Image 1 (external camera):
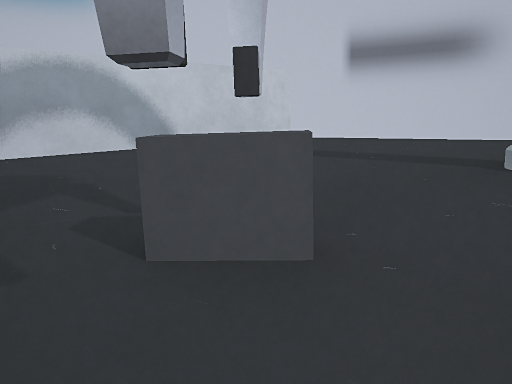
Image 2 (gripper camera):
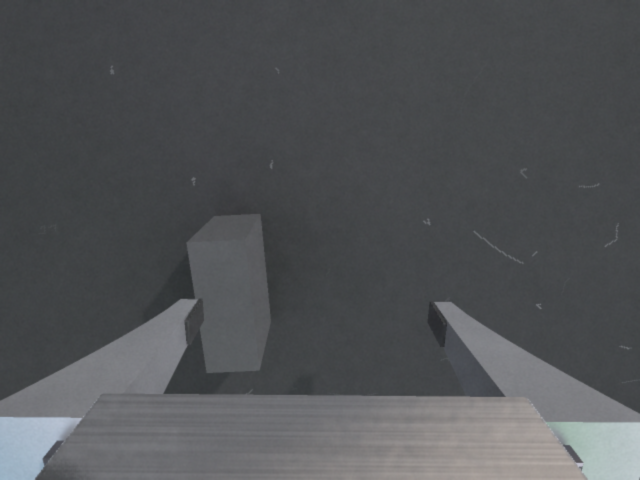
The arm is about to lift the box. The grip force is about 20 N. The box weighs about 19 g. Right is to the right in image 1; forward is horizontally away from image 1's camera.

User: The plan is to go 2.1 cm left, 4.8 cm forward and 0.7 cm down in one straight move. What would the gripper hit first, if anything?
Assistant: Nothing
